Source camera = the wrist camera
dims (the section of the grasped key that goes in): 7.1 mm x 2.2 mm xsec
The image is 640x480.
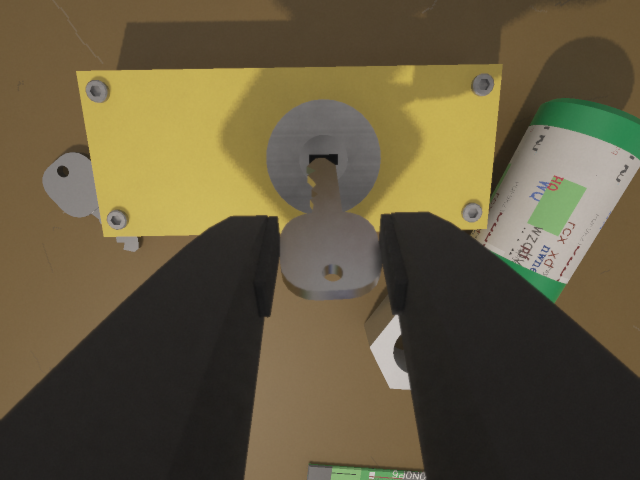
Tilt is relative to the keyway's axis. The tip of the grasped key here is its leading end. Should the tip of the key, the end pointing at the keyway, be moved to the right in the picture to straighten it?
Yes

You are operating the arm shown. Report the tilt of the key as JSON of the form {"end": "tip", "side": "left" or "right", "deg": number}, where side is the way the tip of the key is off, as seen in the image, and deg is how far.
{"end": "tip", "side": "left", "deg": 3}

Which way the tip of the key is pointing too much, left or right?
It points too much to the left.

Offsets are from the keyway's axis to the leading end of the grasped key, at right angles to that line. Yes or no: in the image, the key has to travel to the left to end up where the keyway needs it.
No

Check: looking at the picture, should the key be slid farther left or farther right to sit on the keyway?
Farther right

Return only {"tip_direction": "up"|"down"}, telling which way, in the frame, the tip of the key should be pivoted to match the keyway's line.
{"tip_direction": "down"}

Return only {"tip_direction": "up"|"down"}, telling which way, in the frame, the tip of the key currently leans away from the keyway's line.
{"tip_direction": "up"}
